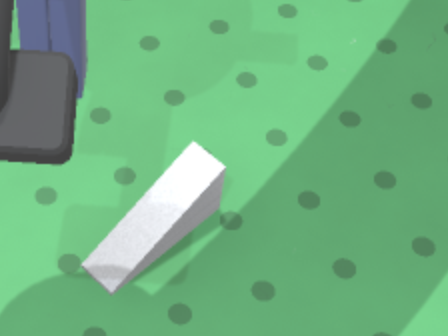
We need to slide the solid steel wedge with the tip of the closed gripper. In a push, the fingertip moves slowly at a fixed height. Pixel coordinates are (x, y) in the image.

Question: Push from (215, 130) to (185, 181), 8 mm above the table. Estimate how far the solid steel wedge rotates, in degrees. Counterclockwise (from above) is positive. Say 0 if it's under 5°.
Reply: 0
